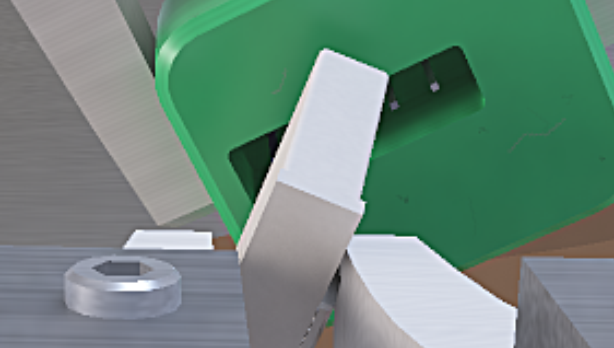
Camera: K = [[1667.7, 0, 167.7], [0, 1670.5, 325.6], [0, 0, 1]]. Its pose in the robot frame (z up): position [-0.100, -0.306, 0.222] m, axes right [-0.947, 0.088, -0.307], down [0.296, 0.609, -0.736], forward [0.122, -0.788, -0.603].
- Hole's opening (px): (355, 129)
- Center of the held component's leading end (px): (309, 165)
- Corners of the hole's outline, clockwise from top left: (225, 152), (459, 42), (488, 106), (256, 212)
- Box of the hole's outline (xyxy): [225, 42, 488, 212]
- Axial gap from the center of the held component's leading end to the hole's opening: 3 mm
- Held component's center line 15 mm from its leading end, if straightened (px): (320, 231)
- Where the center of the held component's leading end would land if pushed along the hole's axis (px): (307, 152)
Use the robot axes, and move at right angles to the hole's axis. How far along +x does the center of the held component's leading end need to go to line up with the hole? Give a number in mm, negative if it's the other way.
-5
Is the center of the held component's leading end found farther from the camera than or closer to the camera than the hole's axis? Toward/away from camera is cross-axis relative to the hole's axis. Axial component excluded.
Farther
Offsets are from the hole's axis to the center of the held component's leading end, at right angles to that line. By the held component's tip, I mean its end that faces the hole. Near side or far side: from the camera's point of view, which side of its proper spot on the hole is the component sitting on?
Far side
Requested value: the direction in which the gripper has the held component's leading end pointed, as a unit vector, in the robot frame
[-0.27, -0.95, -0.14]
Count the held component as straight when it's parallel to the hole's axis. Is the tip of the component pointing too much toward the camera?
Yes
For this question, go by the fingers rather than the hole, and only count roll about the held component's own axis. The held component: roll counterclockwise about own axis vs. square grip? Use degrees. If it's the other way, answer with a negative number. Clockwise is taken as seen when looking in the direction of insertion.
-17
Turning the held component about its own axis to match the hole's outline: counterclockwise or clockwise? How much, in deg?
44 degrees clockwise
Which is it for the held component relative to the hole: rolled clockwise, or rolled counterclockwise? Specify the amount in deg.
44 degrees counterclockwise
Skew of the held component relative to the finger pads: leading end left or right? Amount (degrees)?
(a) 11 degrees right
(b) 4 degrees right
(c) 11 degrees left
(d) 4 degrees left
a
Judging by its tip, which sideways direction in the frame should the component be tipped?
Left
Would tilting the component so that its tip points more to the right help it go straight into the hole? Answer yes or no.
no
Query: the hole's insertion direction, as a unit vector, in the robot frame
[-0.04, -0.98, -0.20]
